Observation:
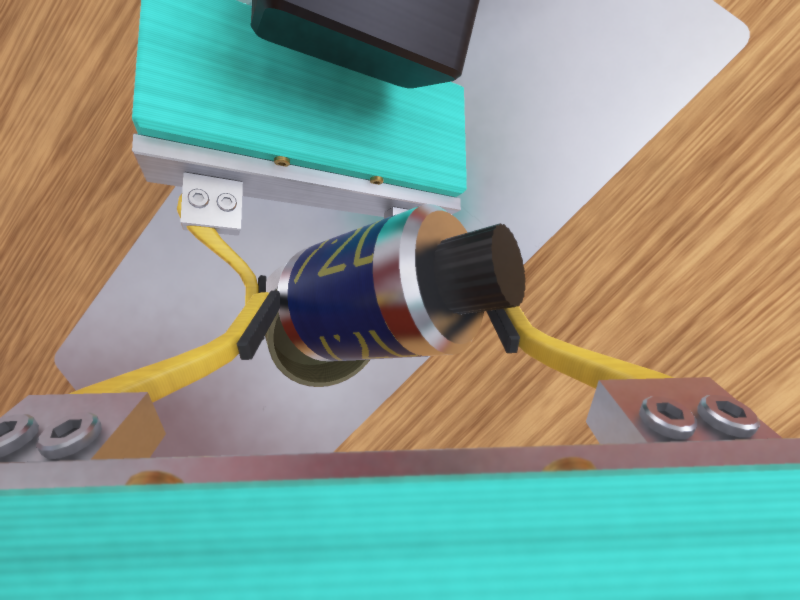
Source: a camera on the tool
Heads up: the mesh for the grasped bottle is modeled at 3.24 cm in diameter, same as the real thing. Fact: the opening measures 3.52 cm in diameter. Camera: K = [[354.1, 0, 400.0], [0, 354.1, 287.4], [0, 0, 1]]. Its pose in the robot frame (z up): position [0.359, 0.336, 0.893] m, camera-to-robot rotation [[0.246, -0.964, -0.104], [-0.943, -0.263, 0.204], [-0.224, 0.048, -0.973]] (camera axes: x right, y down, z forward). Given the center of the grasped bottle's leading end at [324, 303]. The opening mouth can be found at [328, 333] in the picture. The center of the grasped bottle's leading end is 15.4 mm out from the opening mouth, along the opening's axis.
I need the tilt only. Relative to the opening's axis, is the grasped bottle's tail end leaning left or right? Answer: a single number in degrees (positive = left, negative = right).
-28
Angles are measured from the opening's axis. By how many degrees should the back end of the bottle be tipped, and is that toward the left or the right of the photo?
28°, toward the left.
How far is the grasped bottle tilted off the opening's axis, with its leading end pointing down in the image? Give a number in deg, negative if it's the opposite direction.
+17
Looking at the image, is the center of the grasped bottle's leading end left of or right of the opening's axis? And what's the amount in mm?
left, 4 mm
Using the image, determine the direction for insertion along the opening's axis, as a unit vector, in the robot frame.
[0.00, 0.63, -0.77]
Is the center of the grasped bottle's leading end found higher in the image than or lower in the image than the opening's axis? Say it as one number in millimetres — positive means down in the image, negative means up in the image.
-15
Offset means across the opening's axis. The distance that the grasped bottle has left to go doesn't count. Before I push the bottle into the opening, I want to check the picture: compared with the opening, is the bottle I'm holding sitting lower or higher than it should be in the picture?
higher
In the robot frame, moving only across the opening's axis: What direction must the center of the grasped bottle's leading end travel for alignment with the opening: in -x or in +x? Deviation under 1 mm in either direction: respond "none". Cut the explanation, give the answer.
-x
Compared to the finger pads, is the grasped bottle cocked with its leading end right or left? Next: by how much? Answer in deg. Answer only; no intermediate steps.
left, 50 deg
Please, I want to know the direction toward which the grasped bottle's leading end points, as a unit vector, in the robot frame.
[-0.41, 0.82, -0.41]
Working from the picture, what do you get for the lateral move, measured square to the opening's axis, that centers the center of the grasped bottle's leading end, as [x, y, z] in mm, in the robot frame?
[-13.2, -6.5, -5.3]
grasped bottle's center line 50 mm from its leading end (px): [488, 269]
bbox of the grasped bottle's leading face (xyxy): [280, 254, 359, 353]
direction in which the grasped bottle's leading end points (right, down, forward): [-0.78, 0.16, 0.60]
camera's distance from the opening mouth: 12.2 cm
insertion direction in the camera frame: [-0.42, -0.20, 0.88]
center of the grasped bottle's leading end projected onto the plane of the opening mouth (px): [312, 291]
